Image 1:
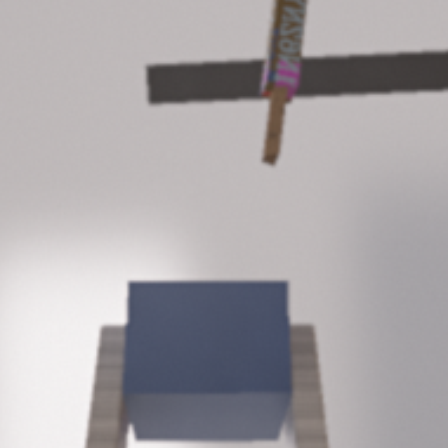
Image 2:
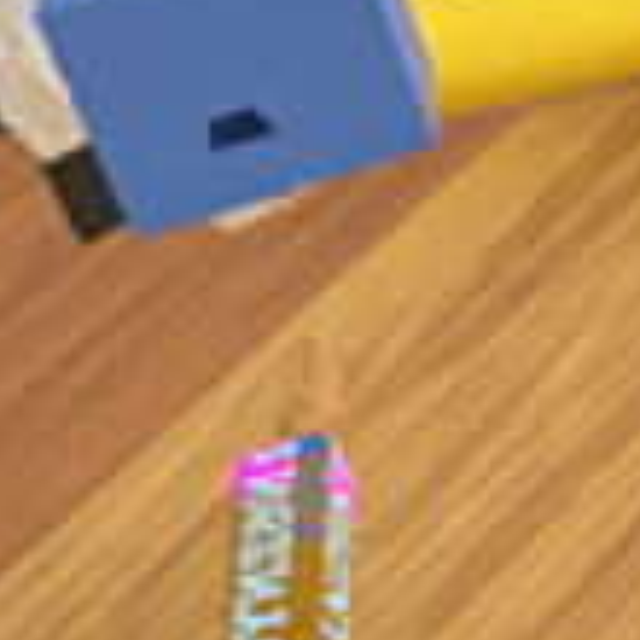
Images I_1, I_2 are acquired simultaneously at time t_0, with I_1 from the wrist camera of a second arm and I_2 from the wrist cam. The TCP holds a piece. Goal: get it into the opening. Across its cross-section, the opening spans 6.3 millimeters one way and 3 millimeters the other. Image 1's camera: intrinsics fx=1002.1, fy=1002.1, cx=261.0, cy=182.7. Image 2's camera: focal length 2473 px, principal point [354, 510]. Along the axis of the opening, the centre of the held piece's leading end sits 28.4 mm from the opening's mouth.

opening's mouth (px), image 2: [237, 128]
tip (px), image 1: [270, 159]
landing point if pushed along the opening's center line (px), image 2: [311, 175]
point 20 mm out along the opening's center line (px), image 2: [227, 247]
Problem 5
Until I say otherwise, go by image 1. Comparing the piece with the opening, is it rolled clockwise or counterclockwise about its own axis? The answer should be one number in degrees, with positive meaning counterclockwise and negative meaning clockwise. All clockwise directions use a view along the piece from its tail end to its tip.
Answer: 6
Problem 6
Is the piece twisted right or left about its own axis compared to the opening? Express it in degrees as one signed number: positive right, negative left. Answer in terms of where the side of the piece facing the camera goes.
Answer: 6
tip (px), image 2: [305, 353]
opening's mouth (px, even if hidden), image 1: [234, 310]
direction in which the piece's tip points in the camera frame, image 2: [0.03, -0.70, 0.72]
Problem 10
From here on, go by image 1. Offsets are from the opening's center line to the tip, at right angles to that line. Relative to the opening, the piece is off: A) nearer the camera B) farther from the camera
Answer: B
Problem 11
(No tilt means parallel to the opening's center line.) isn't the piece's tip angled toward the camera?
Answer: no
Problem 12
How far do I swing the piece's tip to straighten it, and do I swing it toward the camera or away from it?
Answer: 4°, toward the camera
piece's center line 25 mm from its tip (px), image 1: [286, 32]
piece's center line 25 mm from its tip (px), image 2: [289, 590]
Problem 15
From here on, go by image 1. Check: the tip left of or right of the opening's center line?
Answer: right
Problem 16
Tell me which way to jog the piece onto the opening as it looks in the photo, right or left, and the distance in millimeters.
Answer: Left, 6.1 millimeters
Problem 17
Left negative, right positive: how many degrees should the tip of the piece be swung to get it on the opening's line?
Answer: 8°
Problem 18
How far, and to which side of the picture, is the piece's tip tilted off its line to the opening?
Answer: 8° to the left
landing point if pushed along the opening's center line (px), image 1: [274, 320]
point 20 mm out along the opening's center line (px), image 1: [233, 192]
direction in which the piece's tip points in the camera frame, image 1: [-0.11, 0.91, -0.40]
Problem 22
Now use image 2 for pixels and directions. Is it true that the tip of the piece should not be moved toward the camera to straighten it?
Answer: Yes
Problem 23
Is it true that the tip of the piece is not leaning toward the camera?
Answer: No
